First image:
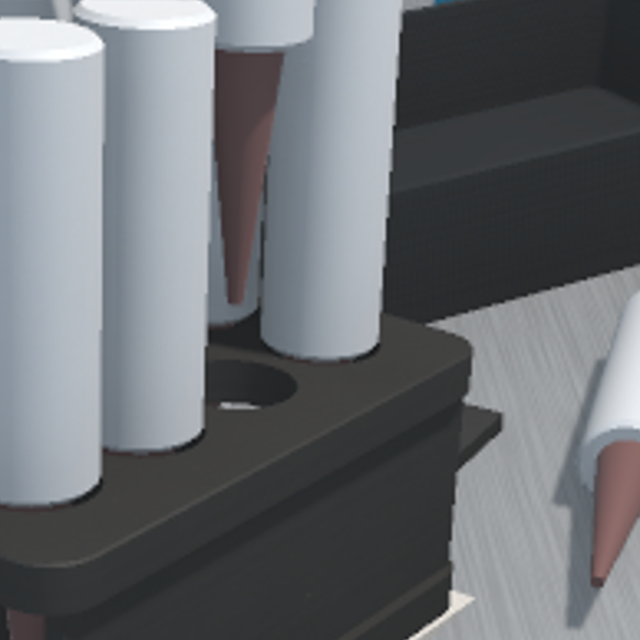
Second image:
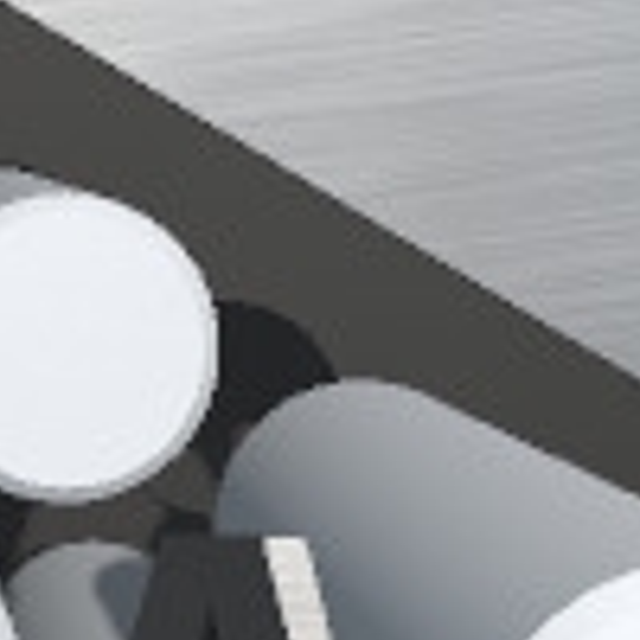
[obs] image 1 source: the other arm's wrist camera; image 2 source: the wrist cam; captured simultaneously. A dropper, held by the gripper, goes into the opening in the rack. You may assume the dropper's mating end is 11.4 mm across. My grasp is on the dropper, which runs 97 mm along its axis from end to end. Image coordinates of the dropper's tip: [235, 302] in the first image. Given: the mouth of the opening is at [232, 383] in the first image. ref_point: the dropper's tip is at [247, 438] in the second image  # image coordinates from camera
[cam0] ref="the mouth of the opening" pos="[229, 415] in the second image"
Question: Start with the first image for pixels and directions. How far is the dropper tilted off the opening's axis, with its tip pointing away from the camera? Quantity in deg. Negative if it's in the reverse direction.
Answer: 0
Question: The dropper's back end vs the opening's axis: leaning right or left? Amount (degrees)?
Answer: 0°
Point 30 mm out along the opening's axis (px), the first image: [240, 186]
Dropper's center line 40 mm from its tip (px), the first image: [246, 25]
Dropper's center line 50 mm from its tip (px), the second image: [404, 562]
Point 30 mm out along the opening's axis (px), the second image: [301, 471]
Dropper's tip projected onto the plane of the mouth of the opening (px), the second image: [221, 417]
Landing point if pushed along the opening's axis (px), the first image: [232, 382]
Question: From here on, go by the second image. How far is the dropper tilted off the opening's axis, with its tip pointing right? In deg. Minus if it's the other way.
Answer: 0
